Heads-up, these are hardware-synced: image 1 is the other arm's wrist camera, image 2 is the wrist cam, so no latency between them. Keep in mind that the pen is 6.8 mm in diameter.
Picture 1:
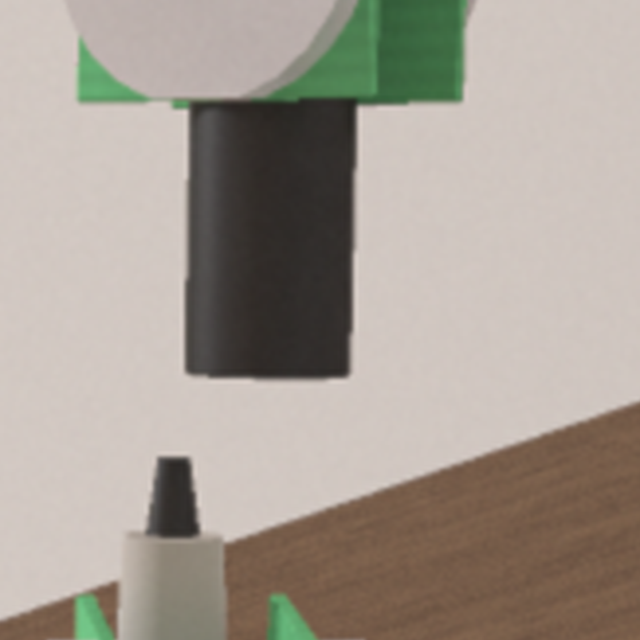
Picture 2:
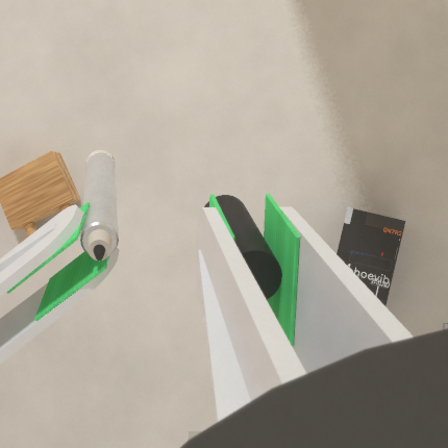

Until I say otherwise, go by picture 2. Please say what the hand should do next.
Move the held cap 34.3 mm left and 5.6 mm to the far side. Then slide it straight on.
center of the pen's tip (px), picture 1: (174, 457)
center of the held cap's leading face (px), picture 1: (267, 375)
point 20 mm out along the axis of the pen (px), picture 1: (178, 134)
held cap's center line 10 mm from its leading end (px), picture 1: (270, 239)
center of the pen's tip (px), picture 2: (99, 257)
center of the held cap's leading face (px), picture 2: (224, 216)
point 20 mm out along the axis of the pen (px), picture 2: (98, 288)
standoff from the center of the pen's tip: 3.1 mm
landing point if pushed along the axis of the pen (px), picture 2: (222, 212)
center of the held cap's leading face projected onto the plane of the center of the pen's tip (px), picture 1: (266, 418)
